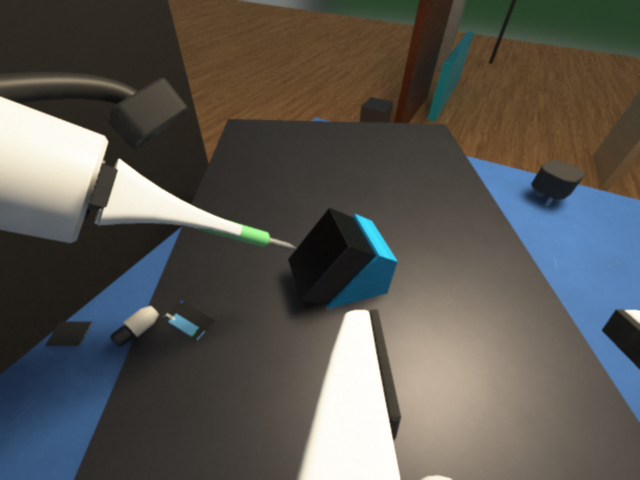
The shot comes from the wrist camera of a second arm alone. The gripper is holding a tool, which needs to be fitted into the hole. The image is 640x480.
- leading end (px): (296, 248)
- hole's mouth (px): (325, 254)
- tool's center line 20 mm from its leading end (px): (274, 242)
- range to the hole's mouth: 26.8 cm
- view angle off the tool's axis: 57 deg
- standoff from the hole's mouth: 29.9 mm
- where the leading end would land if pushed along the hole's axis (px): (324, 256)
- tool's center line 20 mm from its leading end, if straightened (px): (274, 242)
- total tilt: 0 deg
